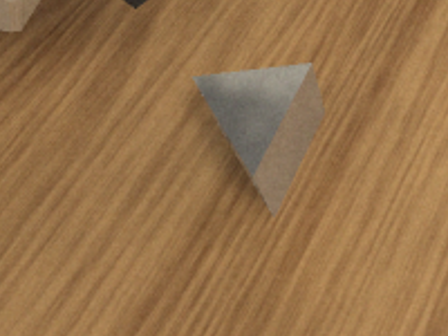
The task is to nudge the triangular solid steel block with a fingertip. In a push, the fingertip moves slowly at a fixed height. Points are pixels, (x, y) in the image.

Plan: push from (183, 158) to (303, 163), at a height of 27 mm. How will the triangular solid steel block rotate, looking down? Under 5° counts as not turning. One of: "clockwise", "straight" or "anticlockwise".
anticlockwise
